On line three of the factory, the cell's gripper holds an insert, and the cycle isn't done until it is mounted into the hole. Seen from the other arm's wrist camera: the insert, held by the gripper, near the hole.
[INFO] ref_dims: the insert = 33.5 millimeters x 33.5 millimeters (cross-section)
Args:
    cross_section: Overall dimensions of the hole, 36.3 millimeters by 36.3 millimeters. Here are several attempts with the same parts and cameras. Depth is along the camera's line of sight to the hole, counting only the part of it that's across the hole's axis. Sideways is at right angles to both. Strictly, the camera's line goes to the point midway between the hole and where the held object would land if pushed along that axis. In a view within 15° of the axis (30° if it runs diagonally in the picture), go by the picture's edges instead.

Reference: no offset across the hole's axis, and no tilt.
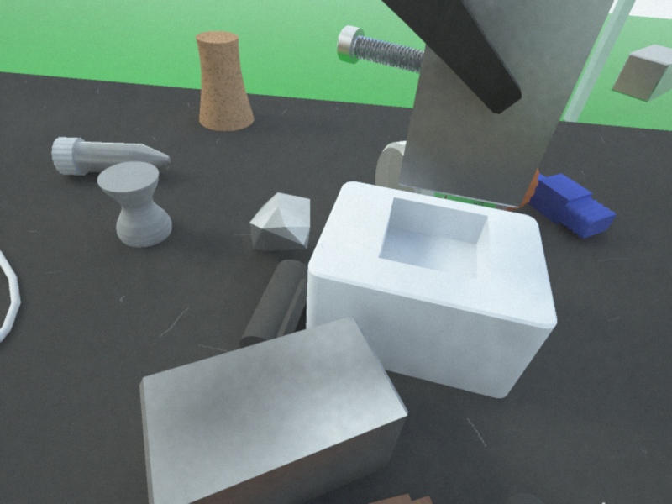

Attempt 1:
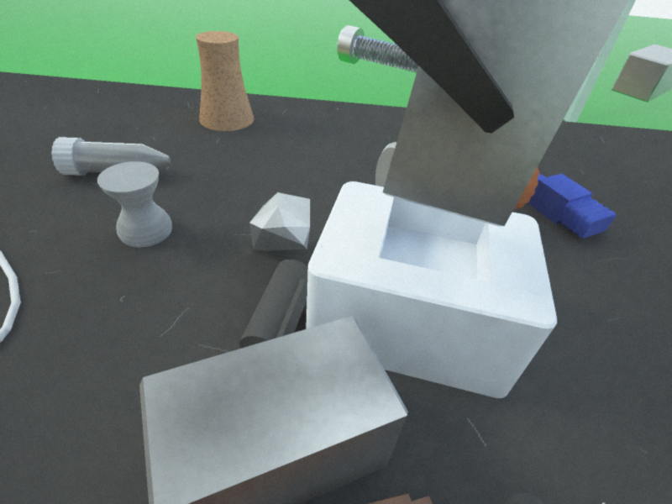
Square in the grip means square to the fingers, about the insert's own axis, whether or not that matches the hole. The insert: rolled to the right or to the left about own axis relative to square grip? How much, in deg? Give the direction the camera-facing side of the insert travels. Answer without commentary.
0°
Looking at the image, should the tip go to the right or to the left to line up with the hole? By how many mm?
2.9 mm right
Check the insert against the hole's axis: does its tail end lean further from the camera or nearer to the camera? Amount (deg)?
4° further
